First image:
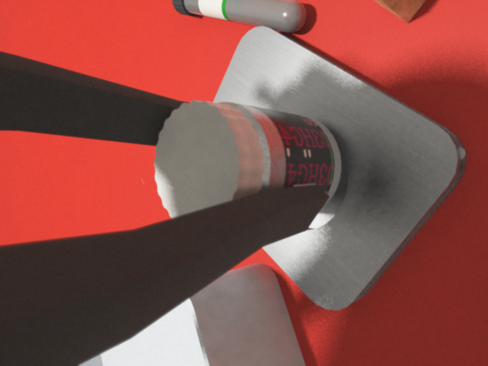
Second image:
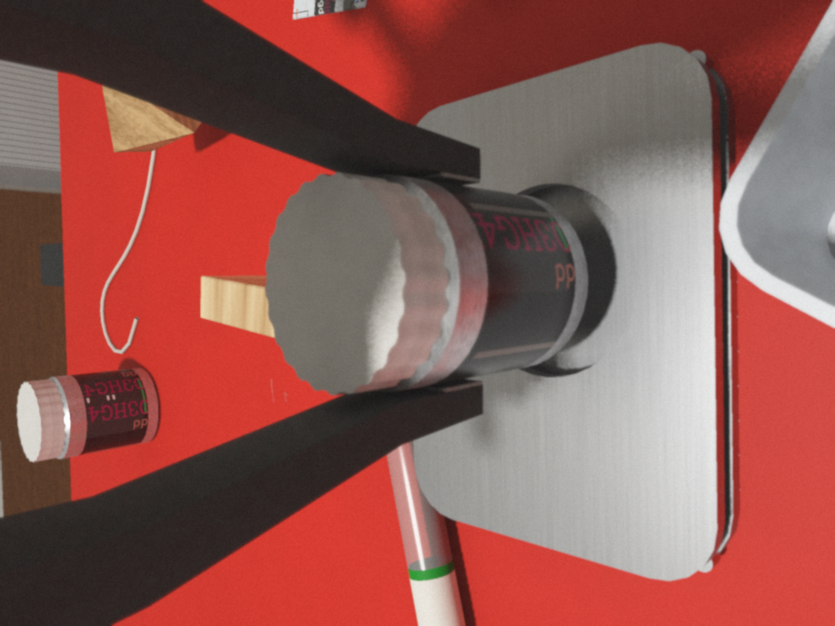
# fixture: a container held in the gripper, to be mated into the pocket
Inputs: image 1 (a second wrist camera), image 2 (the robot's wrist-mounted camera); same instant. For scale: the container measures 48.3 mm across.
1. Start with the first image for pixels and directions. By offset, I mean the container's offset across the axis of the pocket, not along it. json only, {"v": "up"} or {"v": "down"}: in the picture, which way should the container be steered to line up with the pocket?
{"v": "down"}

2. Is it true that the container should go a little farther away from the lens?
Yes
